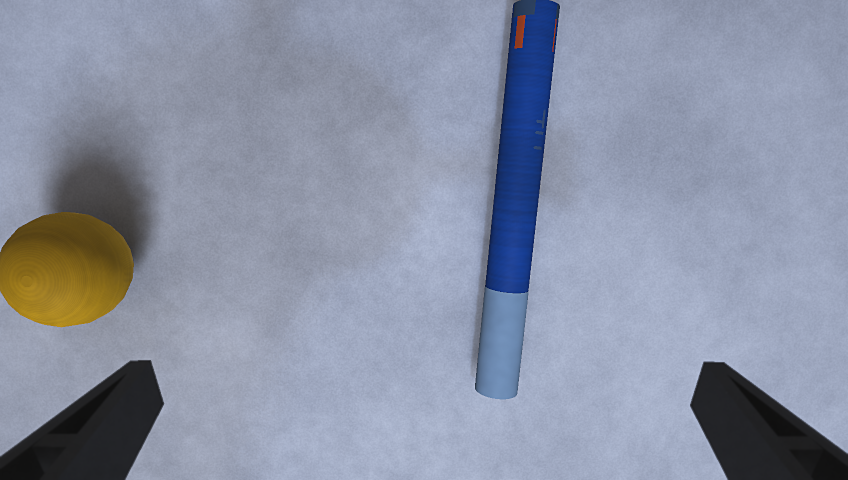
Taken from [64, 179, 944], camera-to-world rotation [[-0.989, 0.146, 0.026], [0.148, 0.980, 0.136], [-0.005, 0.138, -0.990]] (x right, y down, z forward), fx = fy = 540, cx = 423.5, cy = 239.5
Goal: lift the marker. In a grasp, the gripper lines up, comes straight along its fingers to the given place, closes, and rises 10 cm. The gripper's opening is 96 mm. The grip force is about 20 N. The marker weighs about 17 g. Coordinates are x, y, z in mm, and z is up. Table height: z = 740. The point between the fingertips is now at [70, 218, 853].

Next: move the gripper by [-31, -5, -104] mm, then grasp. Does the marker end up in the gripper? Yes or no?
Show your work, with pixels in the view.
Open fingertips: [378, 243] and [641, 243]
Their height above the table: 9 mm
Way in: clear.
The fingers overlap it by 9 mm from their tips.
Width at the pads: 15 mm
Once gripped, the pads press on it about 10° from head-on.
Weight: about 17 g
Center of mass: [515, 208]
The pads can hold that.
Answer: Yes
